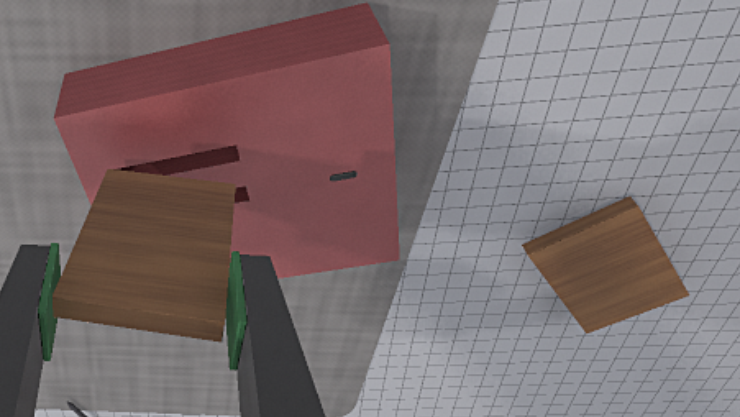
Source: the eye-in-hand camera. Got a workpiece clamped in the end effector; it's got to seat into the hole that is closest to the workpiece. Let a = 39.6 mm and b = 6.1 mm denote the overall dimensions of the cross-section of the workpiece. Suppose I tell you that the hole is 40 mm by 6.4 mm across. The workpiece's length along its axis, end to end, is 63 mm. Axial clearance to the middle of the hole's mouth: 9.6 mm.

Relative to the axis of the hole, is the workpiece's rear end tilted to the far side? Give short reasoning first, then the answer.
Tip at x=170, y=184
50 mm back along its center line: x=144, y=285
If it were straight, that would be at x=169, y=311
The difference has a component of 22.6 px to the near side
At about 2.68 px/mm, that's 22.6 / 2.68 = 8.4 mm
Its rear end leans asin(8.4 / 50) = 10° that way, so its tip points to the far side
Answer: no
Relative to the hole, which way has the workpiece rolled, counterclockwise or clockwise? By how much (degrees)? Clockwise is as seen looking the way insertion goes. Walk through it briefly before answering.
Across its tip, its midline runs from x=107, y=177 to x=234, y=192
Matched to the hole, that would run from x=109, y=193 to x=233, y=175
So it's rolled about 17° clockwise
Answer: 17° clockwise
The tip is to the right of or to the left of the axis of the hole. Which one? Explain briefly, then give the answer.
Tip at x=170, y=184, hole at x=176, y=165
Gap along the axis ≈ 9.6 mm
Pushed straight in, it lands at x=170, y=165
Its miss has a component of 6.1 px left
Scale that way ≈ 3.13 px/mm
Offset = 6.1 / 3.13 = 1.9 mm
Answer: left
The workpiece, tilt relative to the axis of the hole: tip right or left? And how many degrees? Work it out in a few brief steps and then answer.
Tip at x=170, y=184
50 mm back along its center line: x=144, y=285
If it were straight, that would be at x=169, y=311
The difference has a component of 24.0 px left
At about 4.04 px/mm, that's 24.0 / 4.04 = 5.9 mm
Its rear end leans asin(5.9 / 50) = 7° that way, so its tip points right
Answer: 7° right
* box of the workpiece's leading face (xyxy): [107, 168, 235, 200]
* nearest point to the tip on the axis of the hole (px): x=176, y=184
